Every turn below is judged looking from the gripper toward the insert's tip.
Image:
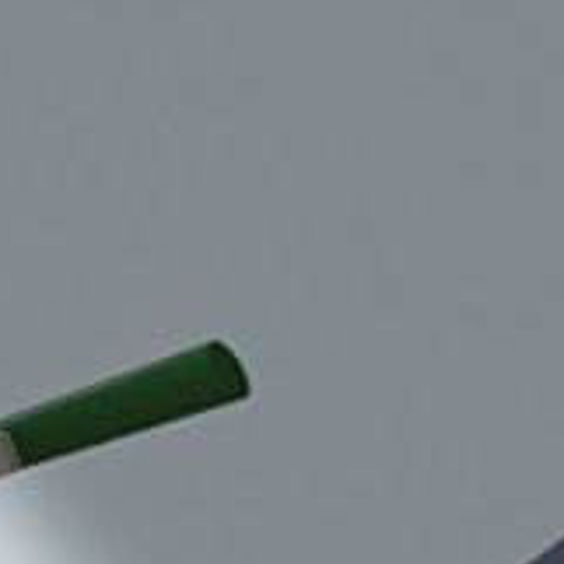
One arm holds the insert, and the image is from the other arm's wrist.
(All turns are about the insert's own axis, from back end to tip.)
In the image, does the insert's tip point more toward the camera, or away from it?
toward

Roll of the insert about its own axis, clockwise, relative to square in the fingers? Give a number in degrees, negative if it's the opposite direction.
27.0

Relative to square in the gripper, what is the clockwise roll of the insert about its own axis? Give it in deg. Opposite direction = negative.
27.0
